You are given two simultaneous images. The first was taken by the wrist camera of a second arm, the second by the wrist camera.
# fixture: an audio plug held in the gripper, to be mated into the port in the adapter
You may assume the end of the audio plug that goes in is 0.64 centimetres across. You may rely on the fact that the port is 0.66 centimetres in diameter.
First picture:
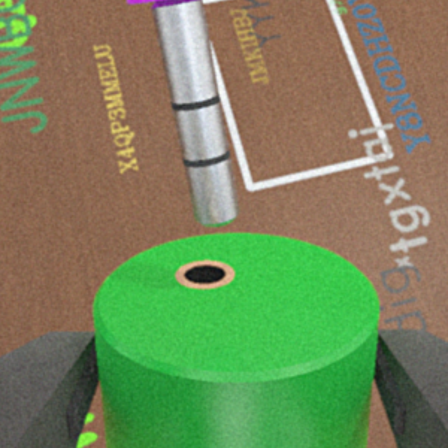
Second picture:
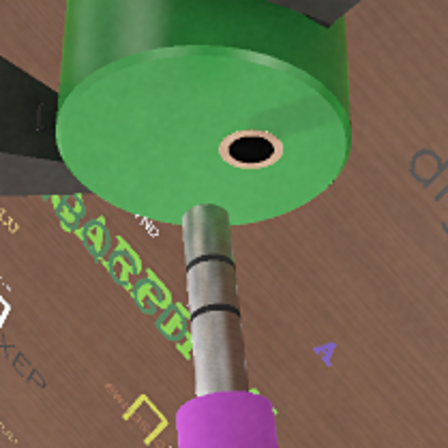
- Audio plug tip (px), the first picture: [218, 220]
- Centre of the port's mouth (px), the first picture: [205, 274]
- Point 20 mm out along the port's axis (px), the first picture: [202, 150]
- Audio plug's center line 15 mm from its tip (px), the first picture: [198, 115]
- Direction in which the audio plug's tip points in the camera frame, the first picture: [0.15, 0.92, 0.37]
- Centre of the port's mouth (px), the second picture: [251, 149]
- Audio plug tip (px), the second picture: [205, 213]
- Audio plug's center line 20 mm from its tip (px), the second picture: [217, 341]
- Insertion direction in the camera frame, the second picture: [0.00, -0.94, 0.35]
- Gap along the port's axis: 11.7 mm
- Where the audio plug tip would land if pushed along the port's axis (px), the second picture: [206, 140]
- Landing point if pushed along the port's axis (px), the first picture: [219, 294]

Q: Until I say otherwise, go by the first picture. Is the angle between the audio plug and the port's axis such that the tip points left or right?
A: Right

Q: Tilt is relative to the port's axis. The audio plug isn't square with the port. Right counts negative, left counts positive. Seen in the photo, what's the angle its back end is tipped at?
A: 9°

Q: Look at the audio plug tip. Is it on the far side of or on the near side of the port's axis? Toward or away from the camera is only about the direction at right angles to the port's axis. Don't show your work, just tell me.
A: Near side

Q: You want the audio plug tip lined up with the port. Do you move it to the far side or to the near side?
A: Far side

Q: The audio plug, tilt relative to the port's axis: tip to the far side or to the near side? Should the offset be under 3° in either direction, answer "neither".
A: neither

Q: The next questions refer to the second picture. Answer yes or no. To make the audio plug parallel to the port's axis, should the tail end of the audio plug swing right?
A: No

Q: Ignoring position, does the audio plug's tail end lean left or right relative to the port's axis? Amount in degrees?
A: 5° right

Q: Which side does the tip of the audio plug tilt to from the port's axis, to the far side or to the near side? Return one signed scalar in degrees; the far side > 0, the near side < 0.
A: 7
